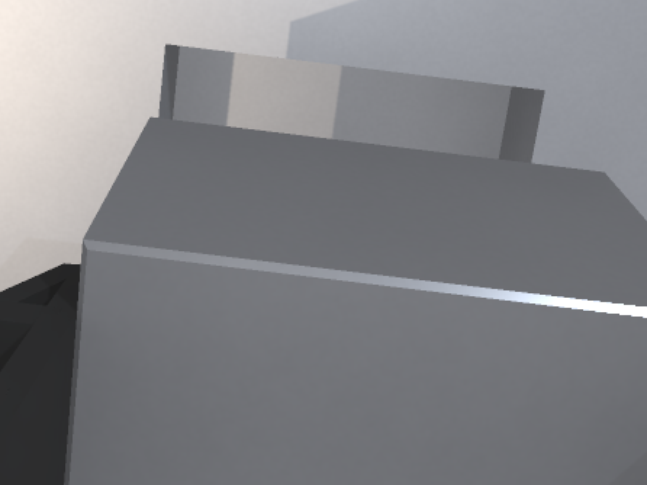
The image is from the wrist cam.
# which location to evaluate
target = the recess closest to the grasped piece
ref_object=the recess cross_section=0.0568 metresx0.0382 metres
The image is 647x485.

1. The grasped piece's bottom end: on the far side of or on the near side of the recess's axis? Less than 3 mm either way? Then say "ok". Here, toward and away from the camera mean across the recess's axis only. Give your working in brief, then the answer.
Leading end at (356, 277), recess at (338, 186)
Gap along the axis ≈ 25.8 mm
Pushed straight in, it lands at (347, 187)
Its miss has a component of 1.7 px to the far side
Scale that way ≈ 6.12 px/mm
Offset = 1.7 / 6.12 = 0.3 mm
So: ok
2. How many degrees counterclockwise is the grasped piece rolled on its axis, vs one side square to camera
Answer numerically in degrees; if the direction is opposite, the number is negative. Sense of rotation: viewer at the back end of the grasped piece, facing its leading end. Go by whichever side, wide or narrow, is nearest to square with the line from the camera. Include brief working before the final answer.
Across its leading end, its midline runs from (143, 251) to (570, 303)
Square to the camera, that would run from (144, 298) to (573, 257)
So it's rolled about 14° clockwise
So: -14
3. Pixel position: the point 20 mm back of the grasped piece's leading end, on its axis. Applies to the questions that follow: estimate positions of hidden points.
(368, 386)
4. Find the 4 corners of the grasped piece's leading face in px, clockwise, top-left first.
(155, 120), (597, 173), (545, 424), (131, 374)
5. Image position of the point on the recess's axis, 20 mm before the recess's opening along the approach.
(344, 252)
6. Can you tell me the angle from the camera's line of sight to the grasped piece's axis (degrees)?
30°
